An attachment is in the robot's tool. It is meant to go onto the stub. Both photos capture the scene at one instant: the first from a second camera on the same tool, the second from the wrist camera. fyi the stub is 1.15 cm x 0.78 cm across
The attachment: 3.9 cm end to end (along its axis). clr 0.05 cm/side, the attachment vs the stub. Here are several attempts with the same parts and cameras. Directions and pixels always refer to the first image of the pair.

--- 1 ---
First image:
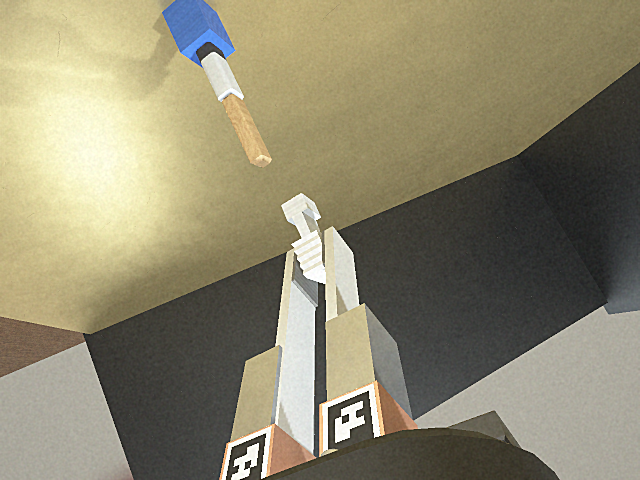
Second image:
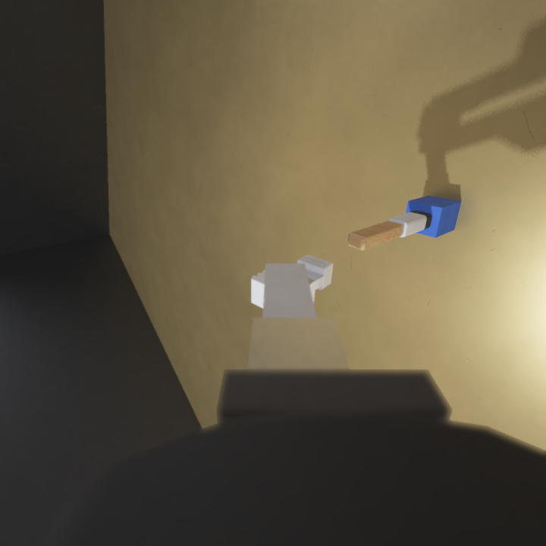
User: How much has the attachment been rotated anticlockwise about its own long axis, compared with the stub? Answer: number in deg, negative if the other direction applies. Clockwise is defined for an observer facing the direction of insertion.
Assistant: -2.7
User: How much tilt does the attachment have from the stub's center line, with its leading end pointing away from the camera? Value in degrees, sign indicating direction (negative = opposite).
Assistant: 11.2
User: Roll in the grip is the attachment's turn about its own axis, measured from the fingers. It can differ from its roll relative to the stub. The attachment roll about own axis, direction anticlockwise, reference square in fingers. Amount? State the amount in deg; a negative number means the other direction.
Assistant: -2.6
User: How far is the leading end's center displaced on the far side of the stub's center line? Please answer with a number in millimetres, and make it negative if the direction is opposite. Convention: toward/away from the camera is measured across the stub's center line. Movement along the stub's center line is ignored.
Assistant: -3.1
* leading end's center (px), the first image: [298, 203]
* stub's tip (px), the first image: [262, 164]
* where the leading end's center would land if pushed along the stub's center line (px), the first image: [274, 155]

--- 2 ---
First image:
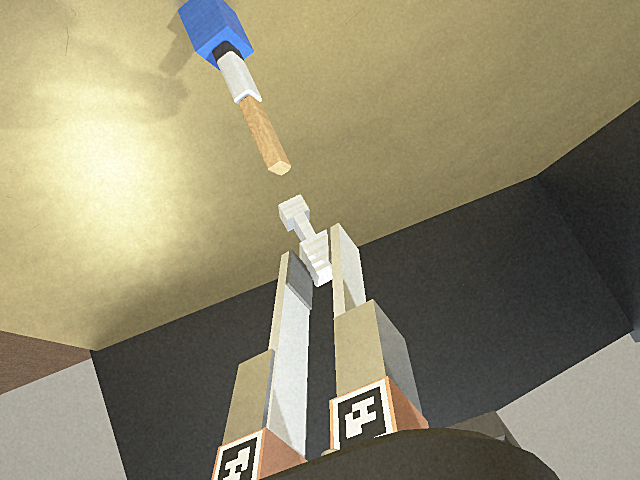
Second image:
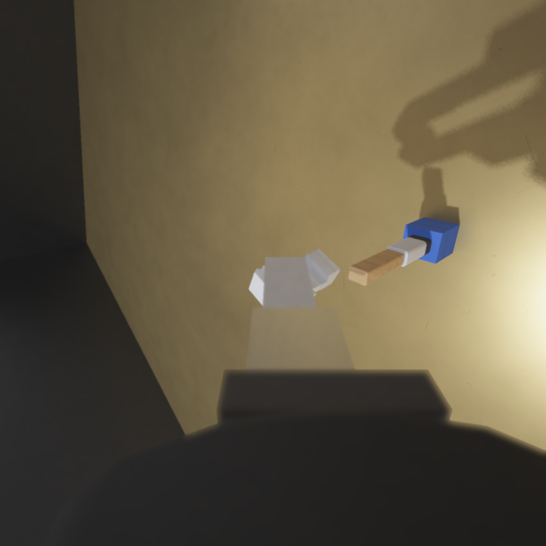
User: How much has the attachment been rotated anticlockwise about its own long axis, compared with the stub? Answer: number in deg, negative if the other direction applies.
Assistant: -28.3
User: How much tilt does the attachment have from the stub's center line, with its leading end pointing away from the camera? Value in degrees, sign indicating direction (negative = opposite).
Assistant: 1.6
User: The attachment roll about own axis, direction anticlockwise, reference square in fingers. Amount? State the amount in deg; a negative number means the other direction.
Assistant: -28.3
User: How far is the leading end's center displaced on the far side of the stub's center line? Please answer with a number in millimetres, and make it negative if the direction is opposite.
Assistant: 11.4
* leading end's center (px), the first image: [289, 205]
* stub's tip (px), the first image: [281, 171]
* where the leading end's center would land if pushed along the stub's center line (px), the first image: [279, 183]
